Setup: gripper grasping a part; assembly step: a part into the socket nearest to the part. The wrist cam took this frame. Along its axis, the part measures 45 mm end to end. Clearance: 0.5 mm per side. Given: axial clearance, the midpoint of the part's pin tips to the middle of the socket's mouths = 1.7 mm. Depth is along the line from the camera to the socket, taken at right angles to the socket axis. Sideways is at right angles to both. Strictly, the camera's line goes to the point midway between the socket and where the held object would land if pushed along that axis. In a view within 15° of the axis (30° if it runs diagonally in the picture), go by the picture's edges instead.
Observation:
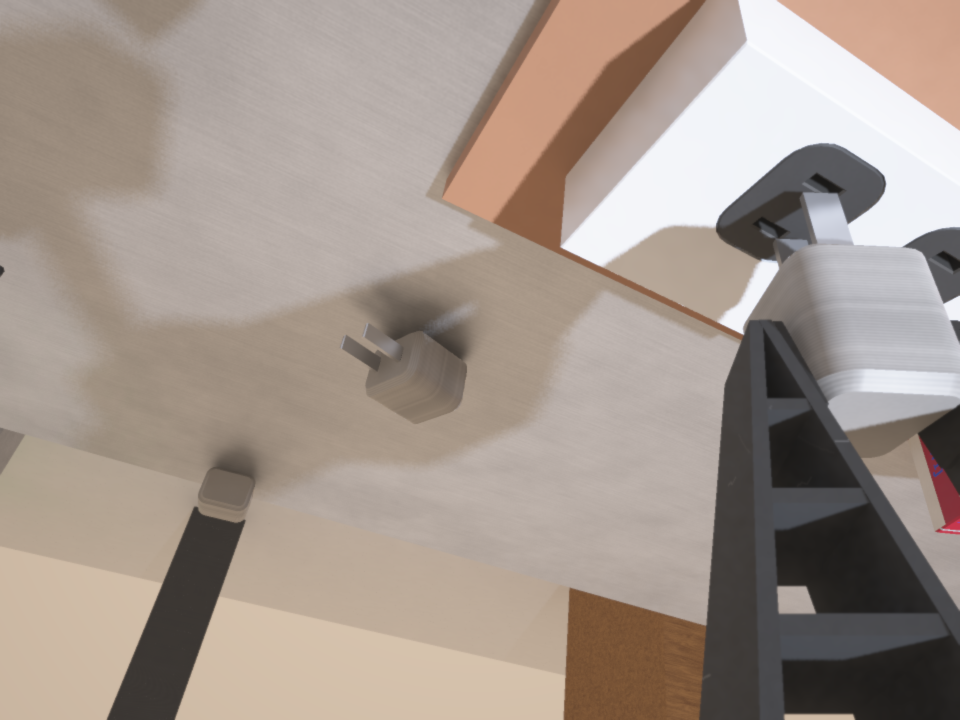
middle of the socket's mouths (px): [796, 209]
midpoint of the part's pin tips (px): [802, 218]
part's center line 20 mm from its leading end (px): [825, 300]
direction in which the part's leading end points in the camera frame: [0.06, -0.86, 0.51]
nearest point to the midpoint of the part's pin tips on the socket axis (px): [797, 215]
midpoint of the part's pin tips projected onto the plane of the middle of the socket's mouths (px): [801, 212]
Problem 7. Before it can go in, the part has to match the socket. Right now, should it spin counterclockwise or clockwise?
clockwise
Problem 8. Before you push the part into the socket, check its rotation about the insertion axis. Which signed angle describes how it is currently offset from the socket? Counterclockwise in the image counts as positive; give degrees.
+27°
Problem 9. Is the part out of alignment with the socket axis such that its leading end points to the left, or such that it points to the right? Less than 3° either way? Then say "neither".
neither
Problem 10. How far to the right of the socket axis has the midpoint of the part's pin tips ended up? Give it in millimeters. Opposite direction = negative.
0.7
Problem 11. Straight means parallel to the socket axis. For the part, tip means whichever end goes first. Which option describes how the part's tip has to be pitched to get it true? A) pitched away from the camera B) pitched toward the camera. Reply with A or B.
A
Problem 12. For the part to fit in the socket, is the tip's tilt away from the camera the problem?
No
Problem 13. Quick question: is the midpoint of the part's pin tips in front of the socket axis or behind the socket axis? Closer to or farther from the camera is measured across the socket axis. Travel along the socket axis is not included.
behind
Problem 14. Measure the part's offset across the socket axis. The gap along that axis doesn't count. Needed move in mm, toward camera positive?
1.3 mm
